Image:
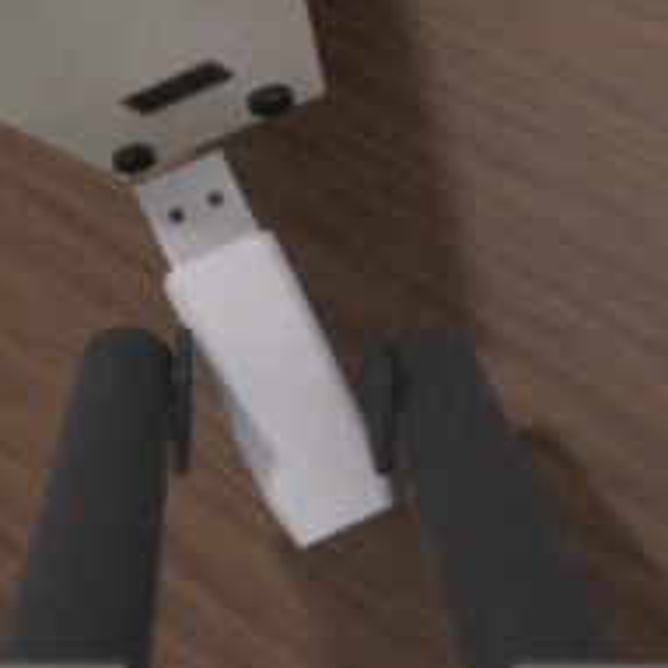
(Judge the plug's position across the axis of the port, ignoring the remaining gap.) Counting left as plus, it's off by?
2.1 mm

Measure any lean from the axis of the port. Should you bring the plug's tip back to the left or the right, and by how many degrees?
The right, 15°

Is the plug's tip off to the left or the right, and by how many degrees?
The left, 15°

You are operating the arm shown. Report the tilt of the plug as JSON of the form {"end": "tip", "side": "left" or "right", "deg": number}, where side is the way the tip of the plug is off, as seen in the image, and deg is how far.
{"end": "tip", "side": "left", "deg": 15}

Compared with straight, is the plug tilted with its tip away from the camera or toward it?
It's tilted with its tip toward the camera.

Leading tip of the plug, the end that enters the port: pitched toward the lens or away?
Toward the lens

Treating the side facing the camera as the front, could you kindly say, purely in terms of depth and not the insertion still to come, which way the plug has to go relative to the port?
Toward the front

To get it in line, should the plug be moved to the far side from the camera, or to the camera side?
To the camera side, 4.1 mm.

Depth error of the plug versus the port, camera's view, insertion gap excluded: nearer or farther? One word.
farther
